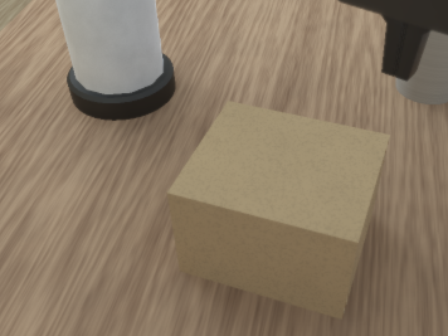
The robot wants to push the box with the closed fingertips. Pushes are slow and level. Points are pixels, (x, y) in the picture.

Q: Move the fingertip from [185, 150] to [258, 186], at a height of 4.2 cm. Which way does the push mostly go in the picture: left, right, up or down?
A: right

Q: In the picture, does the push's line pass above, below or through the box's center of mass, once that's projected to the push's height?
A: Through it

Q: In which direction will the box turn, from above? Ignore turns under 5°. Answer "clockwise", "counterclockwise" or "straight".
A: straight
